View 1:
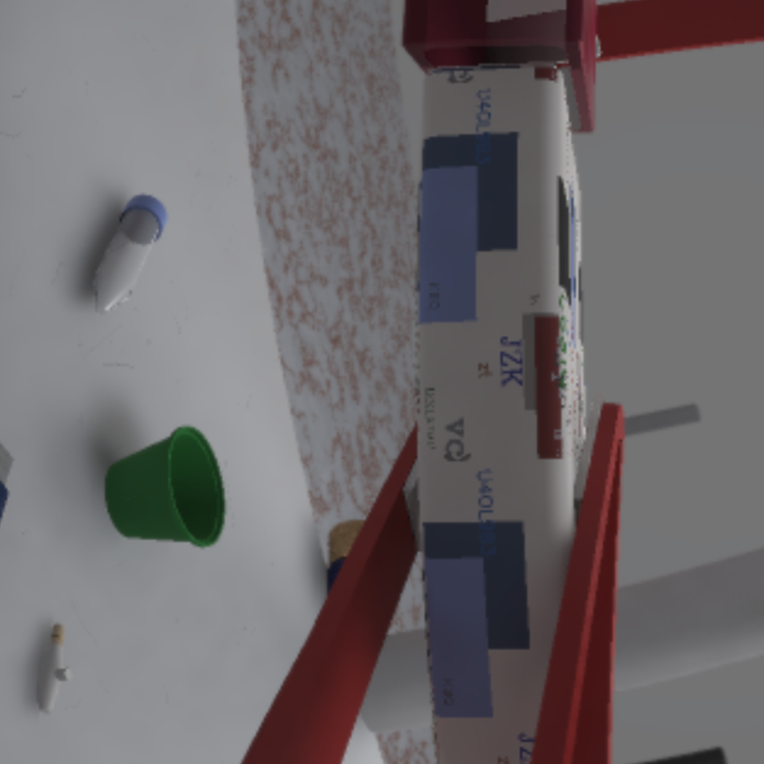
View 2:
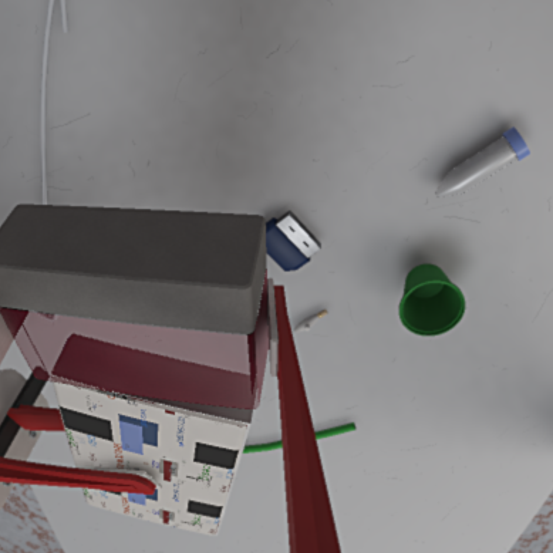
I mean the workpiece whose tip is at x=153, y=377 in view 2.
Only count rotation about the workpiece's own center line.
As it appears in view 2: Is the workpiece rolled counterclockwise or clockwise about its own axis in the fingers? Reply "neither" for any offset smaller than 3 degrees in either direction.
counterclockwise
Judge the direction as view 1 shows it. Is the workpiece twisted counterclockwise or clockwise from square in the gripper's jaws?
clockwise
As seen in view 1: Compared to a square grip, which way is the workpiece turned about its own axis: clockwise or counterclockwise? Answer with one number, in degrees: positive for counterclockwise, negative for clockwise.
-6
